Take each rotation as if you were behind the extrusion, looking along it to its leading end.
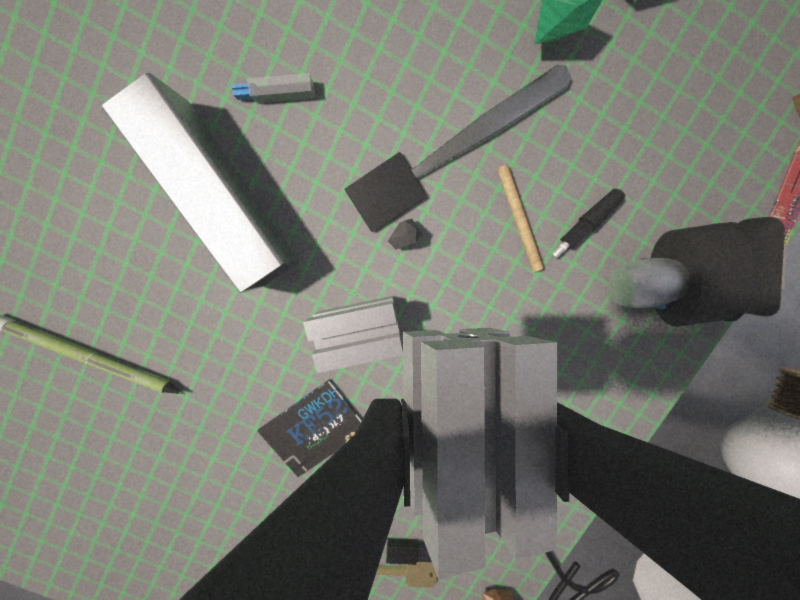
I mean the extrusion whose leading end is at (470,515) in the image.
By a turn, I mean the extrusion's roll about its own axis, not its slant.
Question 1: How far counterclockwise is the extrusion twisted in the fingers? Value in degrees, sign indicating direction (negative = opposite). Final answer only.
+12
